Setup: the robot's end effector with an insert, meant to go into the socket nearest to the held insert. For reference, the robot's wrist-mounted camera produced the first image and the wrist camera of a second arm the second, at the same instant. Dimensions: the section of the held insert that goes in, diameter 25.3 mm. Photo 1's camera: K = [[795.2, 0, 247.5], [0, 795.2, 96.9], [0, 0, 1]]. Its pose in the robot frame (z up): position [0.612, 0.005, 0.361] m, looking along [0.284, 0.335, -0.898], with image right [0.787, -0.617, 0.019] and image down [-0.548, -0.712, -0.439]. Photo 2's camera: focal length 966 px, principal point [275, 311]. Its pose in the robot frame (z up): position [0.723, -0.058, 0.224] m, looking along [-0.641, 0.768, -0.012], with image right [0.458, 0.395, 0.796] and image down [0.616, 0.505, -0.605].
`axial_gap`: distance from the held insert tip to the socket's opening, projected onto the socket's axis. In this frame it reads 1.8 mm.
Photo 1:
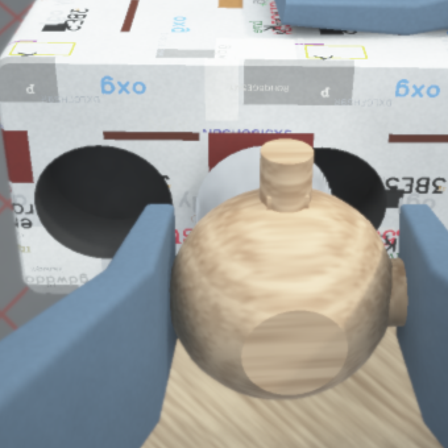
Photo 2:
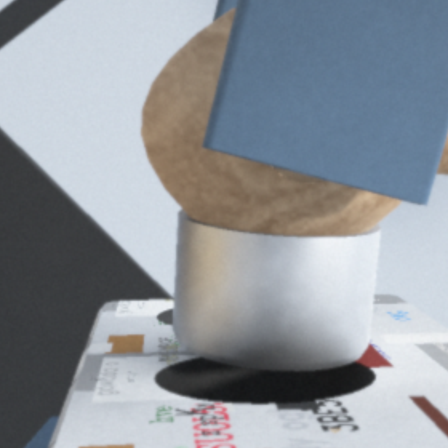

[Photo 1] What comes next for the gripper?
Tilt the insert's tail end 5 degrees left and 4 degrees farther from the camera, pivoting on its tip. Move the insert 10.3 mm right and 3.1 mm farther from the camera. Then slide it straight in.
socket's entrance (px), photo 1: [318, 206]
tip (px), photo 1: [262, 203]
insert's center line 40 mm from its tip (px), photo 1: [294, 351]
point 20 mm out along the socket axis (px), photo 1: [328, 276]
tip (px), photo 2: [270, 341]
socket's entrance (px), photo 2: [265, 374]
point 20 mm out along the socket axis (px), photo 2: [263, 204]
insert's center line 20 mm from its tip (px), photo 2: [282, 186]
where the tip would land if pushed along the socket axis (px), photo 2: [270, 355]
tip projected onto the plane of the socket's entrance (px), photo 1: [262, 198]
